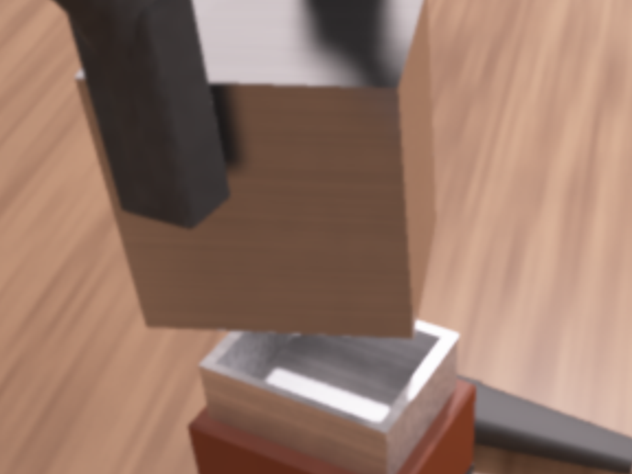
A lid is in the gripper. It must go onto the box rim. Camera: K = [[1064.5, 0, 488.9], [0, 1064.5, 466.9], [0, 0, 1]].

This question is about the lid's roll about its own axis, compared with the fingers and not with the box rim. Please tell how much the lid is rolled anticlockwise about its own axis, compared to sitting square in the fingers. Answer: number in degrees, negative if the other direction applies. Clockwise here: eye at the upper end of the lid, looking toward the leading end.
+20
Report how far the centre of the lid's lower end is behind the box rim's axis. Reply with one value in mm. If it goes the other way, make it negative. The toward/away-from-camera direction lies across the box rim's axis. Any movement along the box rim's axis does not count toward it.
+2
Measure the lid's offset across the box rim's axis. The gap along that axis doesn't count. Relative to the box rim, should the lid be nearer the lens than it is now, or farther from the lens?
Nearer
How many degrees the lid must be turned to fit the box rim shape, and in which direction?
20° clockwise
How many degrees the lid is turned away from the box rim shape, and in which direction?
20° counterclockwise
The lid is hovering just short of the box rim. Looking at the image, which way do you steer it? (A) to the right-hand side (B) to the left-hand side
A
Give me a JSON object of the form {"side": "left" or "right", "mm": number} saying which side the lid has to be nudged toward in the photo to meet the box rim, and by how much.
{"side": "right", "mm": 3}
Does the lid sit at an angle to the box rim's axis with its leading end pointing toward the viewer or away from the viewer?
Toward
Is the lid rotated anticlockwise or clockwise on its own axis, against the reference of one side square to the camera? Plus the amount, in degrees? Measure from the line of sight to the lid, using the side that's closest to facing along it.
16° clockwise
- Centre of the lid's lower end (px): (300, 272)
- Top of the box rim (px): (331, 349)
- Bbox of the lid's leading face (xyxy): [146, 213, 436, 340]
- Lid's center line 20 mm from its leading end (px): (280, 139)
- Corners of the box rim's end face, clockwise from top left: (283, 276), (458, 334), (386, 433), (198, 365)
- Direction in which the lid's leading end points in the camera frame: [0.00, 0.70, 0.71]
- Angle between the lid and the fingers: 0°
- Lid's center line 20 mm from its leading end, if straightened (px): (287, 142)
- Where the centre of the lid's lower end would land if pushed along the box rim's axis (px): (307, 341)
